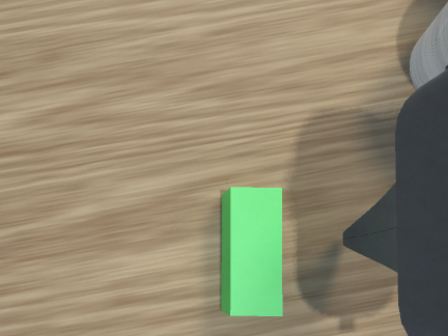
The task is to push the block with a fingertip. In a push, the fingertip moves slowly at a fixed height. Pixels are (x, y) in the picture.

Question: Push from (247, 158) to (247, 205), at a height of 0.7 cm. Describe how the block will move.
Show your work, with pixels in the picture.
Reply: In the picture, it goes mostly down.
The center of mass is at (250, 252).
The push's line passes through the center of mass.
Pushing down, through the center of mass, slides it with almost no turn.
Answer: It slides along with almost no turn.
